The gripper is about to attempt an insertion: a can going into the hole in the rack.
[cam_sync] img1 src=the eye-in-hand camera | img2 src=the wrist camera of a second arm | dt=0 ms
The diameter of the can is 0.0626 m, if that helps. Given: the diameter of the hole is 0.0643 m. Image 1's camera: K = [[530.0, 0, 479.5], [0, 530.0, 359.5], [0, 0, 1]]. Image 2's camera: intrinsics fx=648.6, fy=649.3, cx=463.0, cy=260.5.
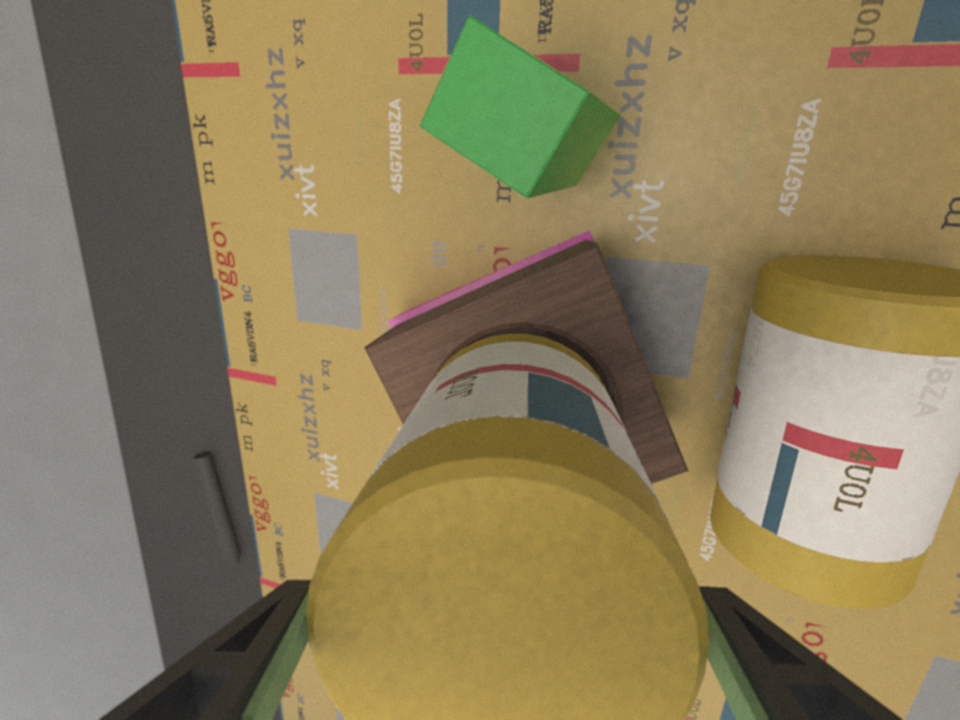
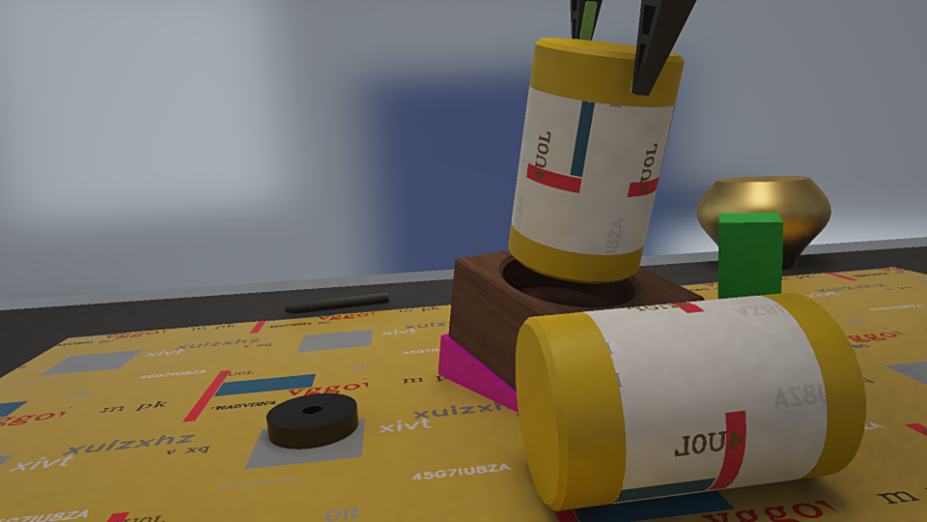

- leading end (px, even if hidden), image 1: (516, 425)
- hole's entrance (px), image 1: (522, 419)
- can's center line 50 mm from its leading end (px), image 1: (510, 500)
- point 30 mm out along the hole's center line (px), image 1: (519, 456)
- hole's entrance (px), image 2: (568, 275)
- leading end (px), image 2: (572, 257)
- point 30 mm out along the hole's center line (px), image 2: (578, 217)
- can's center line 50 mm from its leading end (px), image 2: (590, 155)
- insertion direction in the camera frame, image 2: [-0.09, 0.92, 0.38]
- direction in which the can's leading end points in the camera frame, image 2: [-0.10, 0.92, 0.39]
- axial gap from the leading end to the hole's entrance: 8.9 mm
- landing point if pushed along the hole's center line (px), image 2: (569, 274)
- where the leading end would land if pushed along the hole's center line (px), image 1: (517, 416)
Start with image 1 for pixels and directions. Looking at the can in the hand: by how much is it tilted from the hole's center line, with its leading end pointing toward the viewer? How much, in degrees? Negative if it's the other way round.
-1
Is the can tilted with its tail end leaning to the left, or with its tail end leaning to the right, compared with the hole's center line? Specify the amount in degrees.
right, 1°
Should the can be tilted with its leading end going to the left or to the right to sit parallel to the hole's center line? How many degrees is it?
right, 1°
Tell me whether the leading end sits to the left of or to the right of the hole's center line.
left
